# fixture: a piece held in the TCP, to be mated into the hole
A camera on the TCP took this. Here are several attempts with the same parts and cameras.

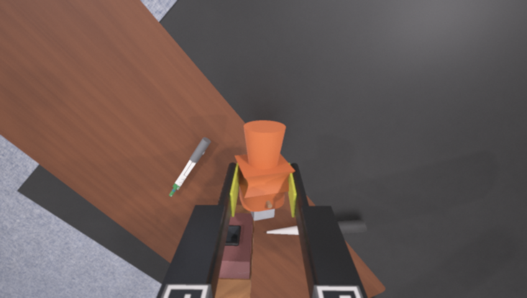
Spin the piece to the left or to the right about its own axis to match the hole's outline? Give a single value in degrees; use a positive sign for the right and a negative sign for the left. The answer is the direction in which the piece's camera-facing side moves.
-18

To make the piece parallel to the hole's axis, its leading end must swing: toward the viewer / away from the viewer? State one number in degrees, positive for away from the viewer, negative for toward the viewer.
0

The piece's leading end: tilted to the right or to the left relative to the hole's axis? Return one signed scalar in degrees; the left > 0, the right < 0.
0

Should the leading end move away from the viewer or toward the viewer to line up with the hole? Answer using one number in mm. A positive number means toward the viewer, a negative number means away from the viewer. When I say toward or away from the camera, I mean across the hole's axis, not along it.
-5

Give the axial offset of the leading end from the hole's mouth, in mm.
27 mm

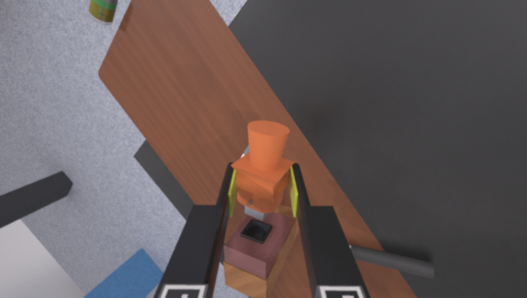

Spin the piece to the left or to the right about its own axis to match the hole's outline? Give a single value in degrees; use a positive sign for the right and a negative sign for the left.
1

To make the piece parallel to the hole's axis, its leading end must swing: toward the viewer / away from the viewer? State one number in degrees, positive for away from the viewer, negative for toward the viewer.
-2

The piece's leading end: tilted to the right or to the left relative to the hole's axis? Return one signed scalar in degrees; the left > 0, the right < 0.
6

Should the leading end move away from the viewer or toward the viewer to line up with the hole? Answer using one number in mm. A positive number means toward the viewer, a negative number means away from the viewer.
-7

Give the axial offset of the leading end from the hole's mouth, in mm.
27 mm

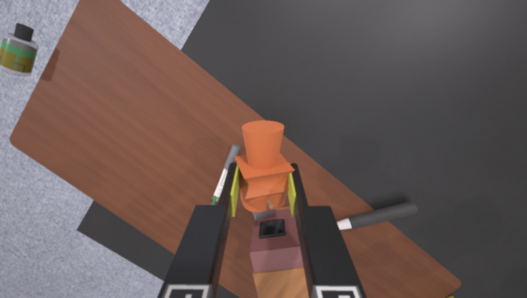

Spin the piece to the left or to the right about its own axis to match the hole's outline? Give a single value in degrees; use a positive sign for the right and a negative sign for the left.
-19

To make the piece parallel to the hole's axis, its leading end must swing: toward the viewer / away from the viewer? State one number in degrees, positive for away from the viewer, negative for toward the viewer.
-11

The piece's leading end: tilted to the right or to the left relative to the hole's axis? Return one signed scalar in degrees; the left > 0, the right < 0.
10

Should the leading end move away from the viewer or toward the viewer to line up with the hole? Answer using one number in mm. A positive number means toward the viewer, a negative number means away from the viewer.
-6

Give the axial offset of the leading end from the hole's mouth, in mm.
20 mm

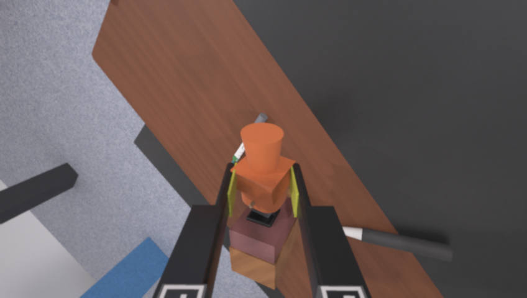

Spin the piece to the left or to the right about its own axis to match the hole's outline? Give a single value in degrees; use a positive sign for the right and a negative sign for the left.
7

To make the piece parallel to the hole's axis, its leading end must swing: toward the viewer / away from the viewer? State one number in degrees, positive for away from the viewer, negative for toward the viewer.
-8

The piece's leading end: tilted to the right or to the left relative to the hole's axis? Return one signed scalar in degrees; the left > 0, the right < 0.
-1

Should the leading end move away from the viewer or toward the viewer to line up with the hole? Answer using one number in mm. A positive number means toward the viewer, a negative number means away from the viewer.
2

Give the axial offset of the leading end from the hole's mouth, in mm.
4 mm

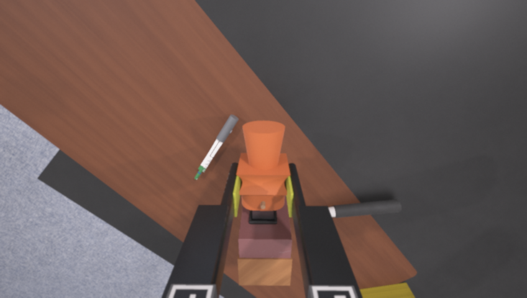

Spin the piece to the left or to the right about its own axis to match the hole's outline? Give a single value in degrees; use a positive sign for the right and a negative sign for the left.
0

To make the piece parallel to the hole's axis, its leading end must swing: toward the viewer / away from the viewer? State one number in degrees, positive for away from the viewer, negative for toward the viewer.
0

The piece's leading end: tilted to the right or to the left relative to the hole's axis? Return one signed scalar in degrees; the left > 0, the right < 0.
0

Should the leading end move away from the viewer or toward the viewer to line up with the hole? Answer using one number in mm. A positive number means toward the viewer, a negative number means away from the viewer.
0

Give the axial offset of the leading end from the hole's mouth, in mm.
0 mm

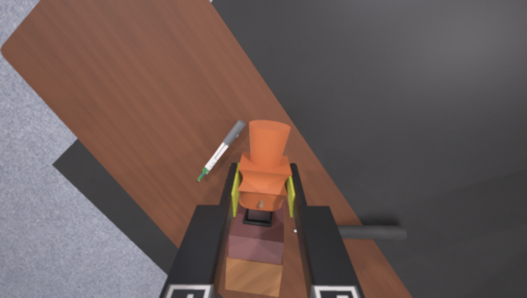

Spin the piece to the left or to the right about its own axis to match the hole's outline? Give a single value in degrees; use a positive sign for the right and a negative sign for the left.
-5

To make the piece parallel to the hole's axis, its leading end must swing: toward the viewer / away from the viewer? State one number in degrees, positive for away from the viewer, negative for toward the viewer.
-3

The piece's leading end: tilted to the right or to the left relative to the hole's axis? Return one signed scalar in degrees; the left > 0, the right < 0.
2

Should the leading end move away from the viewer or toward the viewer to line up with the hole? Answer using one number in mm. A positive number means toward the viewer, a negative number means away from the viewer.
0

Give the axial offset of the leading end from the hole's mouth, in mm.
1 mm

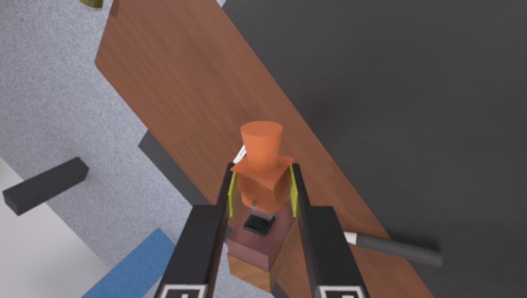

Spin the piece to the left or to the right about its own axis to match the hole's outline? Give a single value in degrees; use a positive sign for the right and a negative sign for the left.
1

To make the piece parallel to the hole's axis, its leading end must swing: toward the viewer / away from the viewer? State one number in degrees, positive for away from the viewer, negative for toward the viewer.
2

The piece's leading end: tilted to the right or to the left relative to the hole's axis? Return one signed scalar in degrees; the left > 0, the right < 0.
0

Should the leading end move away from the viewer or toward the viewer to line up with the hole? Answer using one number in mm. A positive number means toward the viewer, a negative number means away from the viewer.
-6

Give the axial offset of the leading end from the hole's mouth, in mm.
19 mm

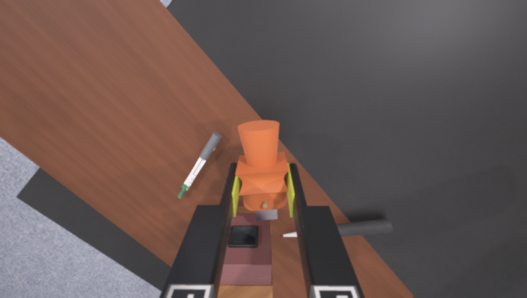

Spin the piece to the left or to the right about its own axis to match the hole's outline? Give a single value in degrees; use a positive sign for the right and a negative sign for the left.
-1

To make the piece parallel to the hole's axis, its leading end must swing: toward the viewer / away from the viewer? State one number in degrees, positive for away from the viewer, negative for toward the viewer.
1

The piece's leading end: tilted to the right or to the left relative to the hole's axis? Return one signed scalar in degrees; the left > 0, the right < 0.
-5

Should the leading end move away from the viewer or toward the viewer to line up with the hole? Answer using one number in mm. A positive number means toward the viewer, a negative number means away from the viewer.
11

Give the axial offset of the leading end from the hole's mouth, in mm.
12 mm
